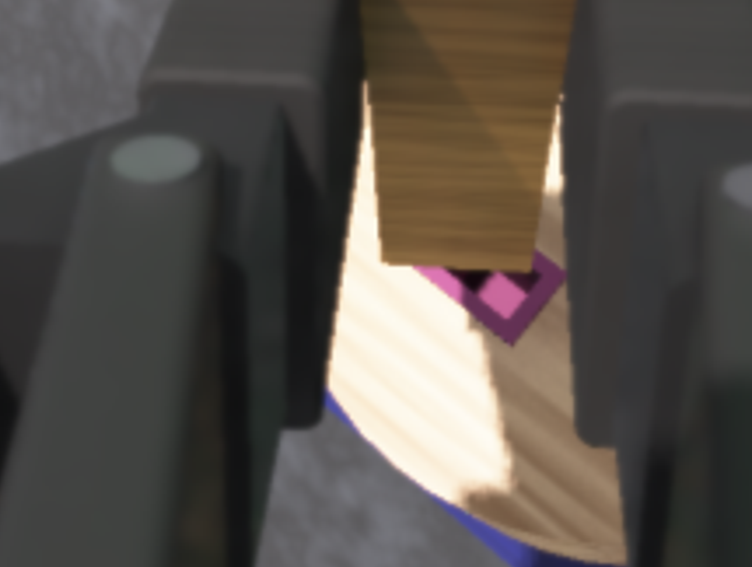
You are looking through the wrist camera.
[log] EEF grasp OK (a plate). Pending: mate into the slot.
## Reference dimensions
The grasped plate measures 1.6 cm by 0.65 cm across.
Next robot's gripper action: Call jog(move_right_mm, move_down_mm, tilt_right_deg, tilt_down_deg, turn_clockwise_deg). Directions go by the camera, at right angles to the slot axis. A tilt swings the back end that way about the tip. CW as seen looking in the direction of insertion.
jog(-2.7, -5.4, -10, 5, 38)
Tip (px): (456, 240)
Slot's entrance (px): (473, 257)
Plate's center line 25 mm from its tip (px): (460, 153)
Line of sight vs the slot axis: 15°
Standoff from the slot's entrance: 31.4 mm
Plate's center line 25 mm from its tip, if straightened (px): (415, 178)
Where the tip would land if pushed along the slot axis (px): (495, 299)
